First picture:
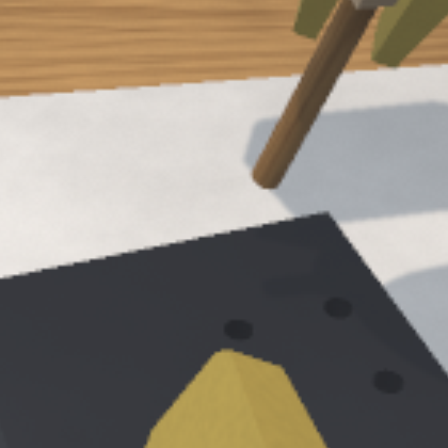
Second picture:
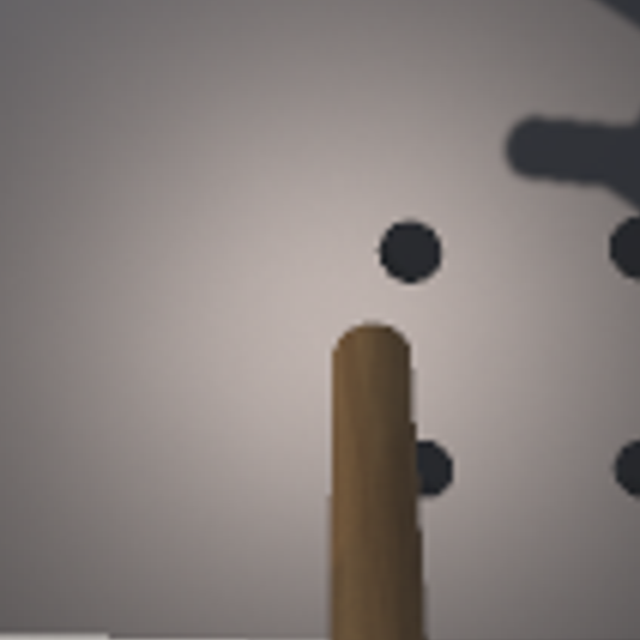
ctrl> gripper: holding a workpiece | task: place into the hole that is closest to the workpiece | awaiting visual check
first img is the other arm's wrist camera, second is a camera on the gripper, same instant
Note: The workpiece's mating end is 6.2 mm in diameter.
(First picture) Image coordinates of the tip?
(266, 177)
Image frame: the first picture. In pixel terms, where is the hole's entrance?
(238, 329)
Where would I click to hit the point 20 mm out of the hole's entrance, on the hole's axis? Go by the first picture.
(243, 261)
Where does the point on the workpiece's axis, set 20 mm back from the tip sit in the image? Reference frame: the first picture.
(300, 114)
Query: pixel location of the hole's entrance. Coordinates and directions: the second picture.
(410, 252)
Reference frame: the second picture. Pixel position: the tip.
(372, 356)
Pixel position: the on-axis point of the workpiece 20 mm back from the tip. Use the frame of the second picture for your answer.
(375, 508)
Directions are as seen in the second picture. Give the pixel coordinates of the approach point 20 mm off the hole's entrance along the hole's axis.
(376, 295)
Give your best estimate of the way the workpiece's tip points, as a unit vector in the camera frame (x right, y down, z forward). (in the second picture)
[-0.01, -0.62, 0.79]
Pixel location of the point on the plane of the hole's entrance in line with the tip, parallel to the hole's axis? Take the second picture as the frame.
(443, 252)
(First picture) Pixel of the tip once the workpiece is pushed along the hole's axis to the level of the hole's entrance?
(253, 326)
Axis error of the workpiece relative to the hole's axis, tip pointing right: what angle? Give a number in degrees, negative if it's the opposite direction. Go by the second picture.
-10
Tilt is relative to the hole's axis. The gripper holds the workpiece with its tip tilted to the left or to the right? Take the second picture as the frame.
The tip is tilted to the left.
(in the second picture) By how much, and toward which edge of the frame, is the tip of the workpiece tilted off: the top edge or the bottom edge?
16° toward the top edge
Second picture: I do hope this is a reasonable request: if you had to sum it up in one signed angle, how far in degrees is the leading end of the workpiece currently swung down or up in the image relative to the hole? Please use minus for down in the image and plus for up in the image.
+16°
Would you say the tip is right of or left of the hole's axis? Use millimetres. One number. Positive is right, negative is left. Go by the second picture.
+3
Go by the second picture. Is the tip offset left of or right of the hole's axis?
Right
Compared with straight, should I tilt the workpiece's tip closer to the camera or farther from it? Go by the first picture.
Closer to the camera.
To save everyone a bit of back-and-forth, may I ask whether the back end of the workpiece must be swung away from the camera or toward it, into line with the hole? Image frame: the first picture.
Away
